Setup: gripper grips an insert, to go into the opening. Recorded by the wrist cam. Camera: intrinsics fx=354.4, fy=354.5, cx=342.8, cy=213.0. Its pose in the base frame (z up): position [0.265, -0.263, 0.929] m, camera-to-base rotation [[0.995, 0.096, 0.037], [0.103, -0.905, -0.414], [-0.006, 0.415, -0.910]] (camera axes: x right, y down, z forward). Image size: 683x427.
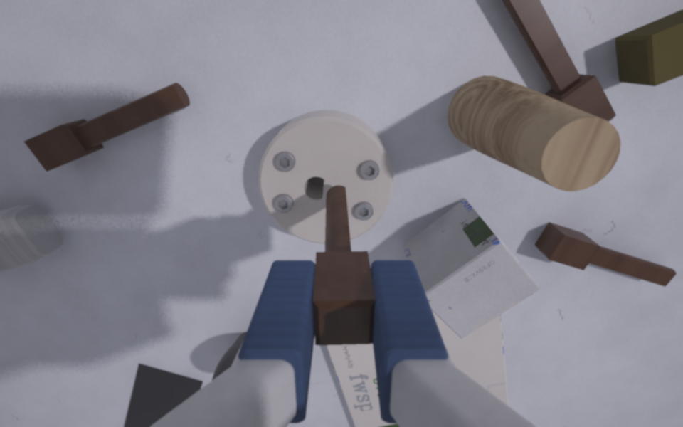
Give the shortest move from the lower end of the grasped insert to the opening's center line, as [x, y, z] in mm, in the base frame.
[-7.9, -0.5, 0.0]

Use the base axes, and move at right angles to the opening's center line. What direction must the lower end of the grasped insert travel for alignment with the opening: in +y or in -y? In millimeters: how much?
-y, 1 mm

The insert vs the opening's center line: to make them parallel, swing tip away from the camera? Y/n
Yes

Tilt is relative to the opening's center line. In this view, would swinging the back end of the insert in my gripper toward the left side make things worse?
No

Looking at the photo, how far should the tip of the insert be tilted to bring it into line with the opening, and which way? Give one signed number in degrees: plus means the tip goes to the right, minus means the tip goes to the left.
3°

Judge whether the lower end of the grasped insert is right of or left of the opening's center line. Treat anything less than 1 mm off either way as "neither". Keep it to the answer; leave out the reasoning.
Right

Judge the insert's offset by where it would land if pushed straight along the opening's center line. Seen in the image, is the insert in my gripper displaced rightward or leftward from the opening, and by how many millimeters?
Rightward, 8 mm

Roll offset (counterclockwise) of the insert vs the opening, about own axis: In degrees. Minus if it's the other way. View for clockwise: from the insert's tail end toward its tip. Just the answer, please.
6

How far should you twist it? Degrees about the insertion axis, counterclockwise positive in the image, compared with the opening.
-6

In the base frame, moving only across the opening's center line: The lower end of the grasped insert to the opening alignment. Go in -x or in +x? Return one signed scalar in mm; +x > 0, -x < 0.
-8

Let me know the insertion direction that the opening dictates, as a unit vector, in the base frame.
[0.00, 0.00, -1.00]
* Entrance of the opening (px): (316,188)
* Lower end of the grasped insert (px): (338,196)
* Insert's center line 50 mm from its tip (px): (343,299)
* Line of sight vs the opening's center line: 21 degrees
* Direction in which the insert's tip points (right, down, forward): [-0.03, -0.47, 0.88]

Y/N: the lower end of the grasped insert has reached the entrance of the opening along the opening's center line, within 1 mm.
No
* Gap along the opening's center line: 7 mm
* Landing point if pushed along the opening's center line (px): (338,189)
